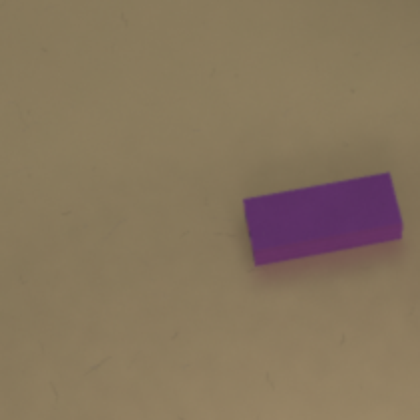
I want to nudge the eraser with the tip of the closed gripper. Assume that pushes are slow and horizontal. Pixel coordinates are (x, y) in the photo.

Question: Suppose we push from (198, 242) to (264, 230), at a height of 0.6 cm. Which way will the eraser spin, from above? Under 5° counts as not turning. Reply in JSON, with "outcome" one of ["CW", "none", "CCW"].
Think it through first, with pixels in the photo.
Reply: In the photo, it goes mostly right.
The center of mass is at (322, 219).
The push's line passes through the center of mass.
Pushing right, through the center of mass, slides it with almost no turn.
Answer: {"outcome": "none"}
